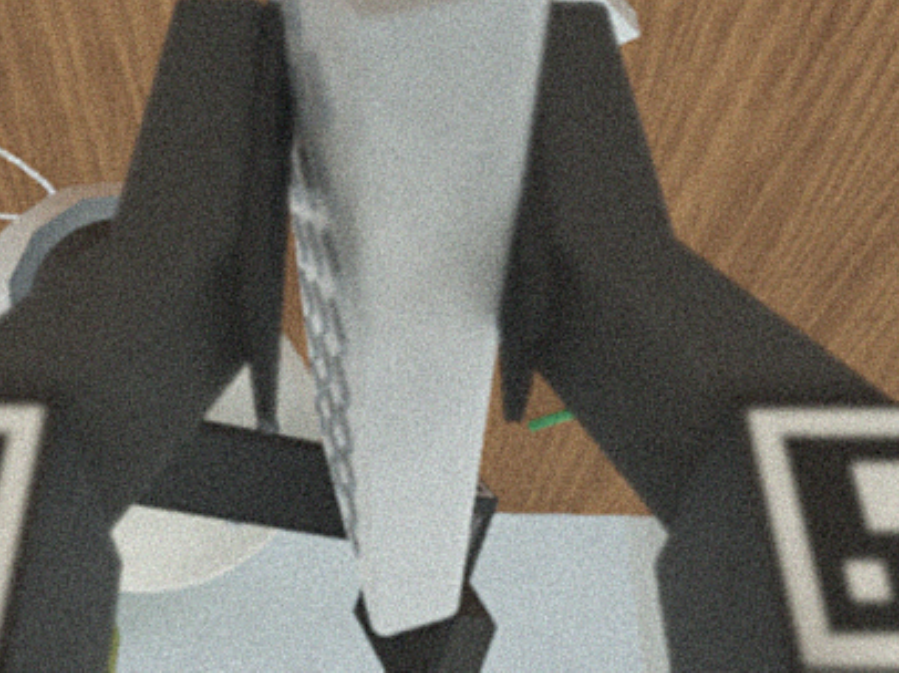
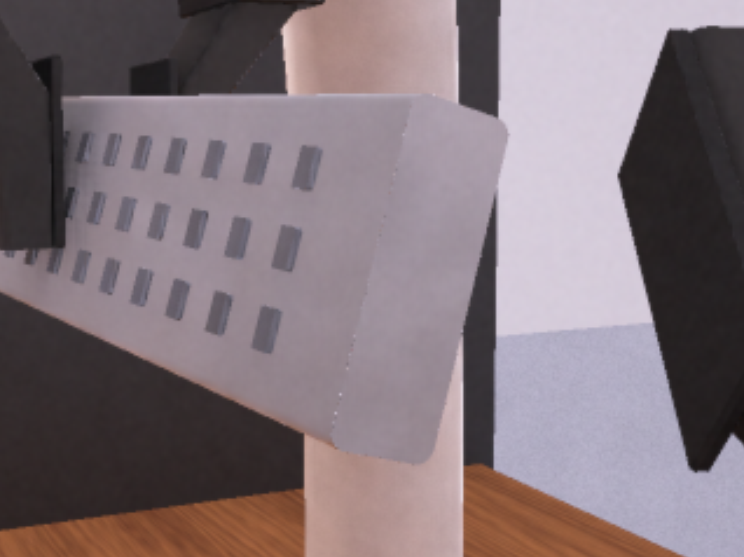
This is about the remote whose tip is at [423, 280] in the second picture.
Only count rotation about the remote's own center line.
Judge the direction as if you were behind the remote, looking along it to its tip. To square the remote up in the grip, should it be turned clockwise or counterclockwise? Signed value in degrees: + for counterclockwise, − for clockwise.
-16

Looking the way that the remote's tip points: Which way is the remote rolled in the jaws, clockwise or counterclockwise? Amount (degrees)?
Counterclockwise, 16°

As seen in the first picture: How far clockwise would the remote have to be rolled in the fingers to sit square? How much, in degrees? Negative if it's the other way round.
16

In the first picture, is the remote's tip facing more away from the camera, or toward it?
Away

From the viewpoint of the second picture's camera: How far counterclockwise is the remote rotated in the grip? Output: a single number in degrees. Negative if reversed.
-16
